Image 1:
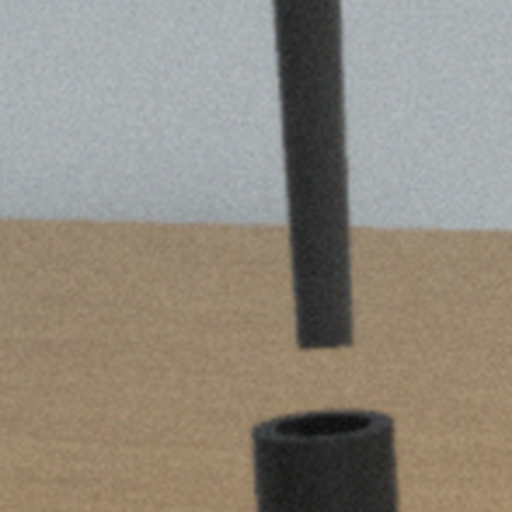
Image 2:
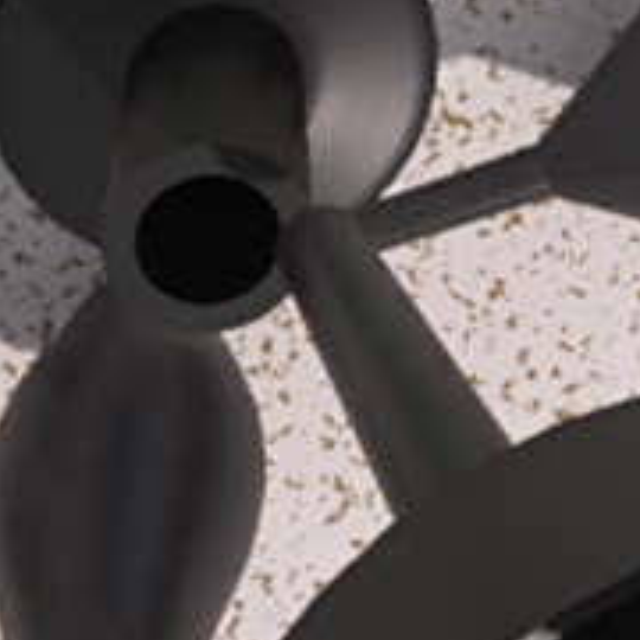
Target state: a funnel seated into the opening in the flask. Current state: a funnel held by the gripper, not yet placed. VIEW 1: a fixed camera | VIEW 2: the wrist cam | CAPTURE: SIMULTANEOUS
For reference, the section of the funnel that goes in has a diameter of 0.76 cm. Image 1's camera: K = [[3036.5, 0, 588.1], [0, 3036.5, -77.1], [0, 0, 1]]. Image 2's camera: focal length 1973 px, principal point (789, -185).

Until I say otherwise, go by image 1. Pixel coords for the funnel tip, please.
(325, 348)

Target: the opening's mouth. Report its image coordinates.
(323, 425)

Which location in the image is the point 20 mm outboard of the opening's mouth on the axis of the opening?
(311, 233)

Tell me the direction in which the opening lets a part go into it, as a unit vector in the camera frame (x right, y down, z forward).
[0.05, 1.00, 0.05]

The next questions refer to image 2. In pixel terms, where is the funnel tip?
(319, 246)

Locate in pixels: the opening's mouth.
(208, 240)

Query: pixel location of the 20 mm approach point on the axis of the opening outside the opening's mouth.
(203, 384)

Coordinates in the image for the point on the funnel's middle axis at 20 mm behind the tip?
(389, 369)

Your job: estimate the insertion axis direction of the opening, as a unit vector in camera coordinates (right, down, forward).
[-0.26, -0.25, 0.93]

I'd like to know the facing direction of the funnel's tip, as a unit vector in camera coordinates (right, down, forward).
[-0.42, -0.18, 0.89]

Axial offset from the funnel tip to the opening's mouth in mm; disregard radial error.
6.5 mm

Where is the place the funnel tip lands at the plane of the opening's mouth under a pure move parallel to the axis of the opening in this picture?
(316, 205)

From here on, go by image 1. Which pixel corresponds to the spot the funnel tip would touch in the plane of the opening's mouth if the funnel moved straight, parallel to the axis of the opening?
(329, 409)

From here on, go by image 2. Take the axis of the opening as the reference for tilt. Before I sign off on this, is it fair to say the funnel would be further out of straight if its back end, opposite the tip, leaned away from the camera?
No

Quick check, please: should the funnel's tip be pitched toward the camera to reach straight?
Yes

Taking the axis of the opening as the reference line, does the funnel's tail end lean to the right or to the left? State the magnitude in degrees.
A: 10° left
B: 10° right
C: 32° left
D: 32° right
B

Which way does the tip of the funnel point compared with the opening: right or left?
Left

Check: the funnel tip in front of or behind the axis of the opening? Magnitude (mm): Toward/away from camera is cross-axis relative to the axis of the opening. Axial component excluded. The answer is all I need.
2.1 mm in front

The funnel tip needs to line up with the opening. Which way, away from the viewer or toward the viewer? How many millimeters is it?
2.1 mm away
